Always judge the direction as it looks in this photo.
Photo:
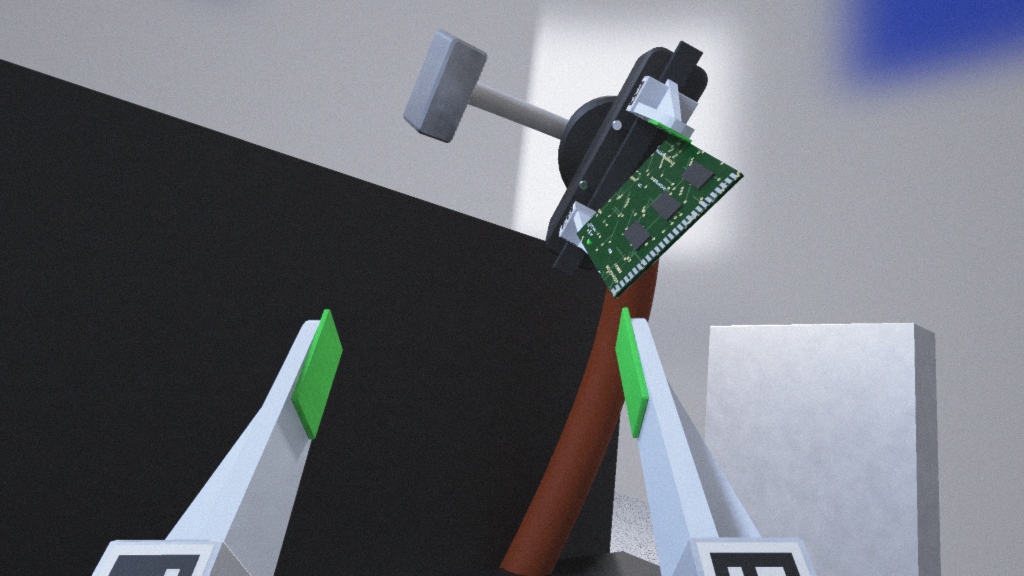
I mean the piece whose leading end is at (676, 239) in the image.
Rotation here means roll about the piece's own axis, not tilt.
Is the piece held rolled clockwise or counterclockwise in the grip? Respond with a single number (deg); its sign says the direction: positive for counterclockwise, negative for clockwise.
-15
